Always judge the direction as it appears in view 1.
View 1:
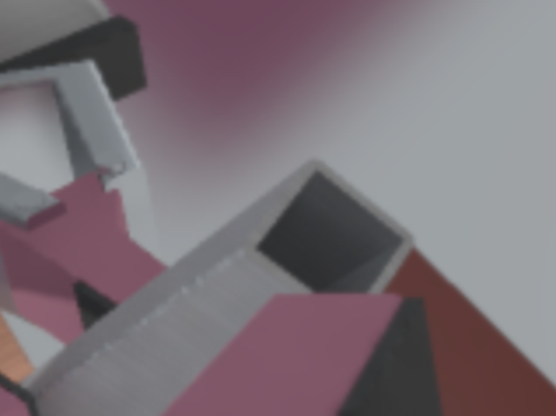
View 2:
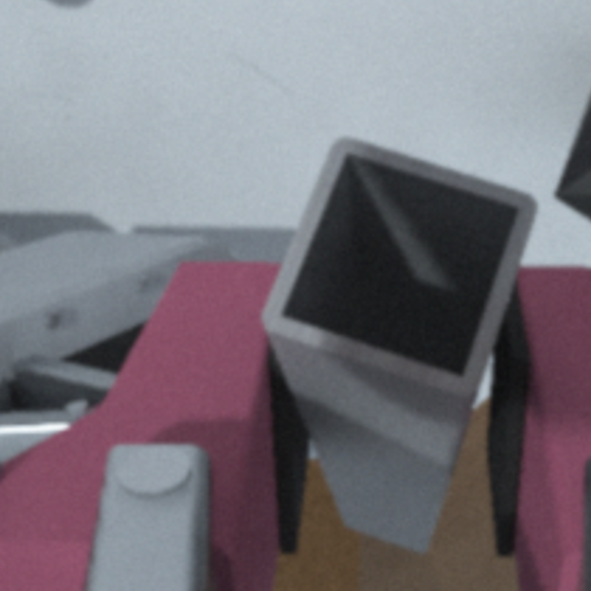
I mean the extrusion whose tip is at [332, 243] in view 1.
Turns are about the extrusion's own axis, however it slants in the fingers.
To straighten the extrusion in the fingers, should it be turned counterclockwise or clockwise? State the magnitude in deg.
Clockwise, 18°
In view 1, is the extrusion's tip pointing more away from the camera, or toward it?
Toward
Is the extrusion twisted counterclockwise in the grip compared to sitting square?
Yes
